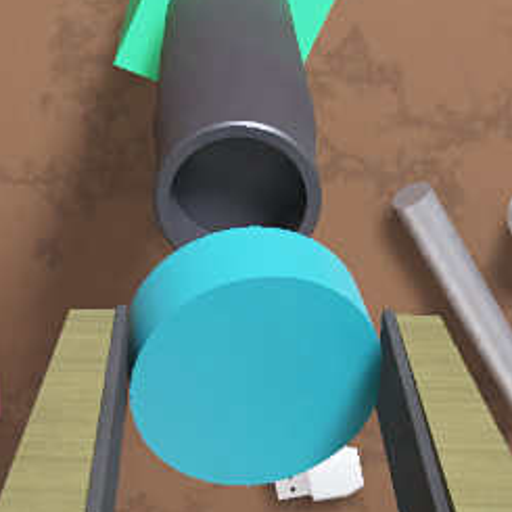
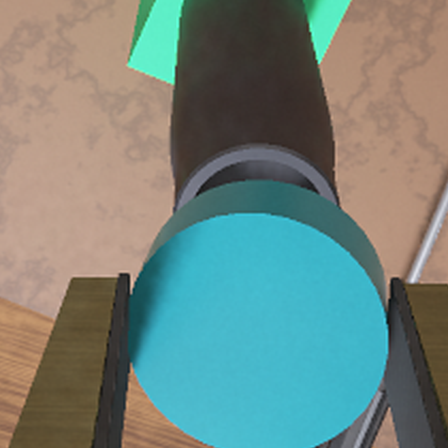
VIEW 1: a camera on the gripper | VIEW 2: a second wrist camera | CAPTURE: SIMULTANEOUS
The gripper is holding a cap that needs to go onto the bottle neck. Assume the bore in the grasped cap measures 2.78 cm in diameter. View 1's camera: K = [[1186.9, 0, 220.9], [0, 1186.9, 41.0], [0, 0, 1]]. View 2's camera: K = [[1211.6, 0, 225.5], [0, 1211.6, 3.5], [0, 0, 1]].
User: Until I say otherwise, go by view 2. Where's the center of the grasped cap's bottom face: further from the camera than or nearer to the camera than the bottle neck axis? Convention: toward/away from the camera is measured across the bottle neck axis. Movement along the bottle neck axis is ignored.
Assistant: nearer
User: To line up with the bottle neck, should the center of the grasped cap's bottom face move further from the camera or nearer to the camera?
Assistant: further
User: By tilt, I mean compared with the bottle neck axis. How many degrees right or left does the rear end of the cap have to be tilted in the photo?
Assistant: 7° right.
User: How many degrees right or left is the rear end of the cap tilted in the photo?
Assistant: 7° left.
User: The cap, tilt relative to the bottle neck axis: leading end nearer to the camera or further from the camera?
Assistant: further
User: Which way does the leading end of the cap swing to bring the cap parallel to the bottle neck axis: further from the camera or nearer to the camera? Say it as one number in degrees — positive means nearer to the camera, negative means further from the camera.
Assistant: 6
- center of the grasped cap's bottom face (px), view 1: (244, 329)
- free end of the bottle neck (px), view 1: (237, 200)
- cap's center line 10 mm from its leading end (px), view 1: (257, 378)
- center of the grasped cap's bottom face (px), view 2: (263, 295)
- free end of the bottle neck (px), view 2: (257, 223)
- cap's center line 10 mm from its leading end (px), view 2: (256, 332)
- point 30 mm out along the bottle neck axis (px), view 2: (265, 334)
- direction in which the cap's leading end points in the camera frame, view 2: [0.12, -0.21, 0.97]
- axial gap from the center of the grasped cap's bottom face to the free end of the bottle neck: 28.6 mm
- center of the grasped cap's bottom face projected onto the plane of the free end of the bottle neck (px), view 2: (256, 194)
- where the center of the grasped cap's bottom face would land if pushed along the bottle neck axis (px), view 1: (239, 229)
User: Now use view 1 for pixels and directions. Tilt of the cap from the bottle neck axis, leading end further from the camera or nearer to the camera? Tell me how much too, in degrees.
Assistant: nearer, 6°
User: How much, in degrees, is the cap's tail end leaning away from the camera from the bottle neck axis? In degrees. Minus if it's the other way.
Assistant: 6
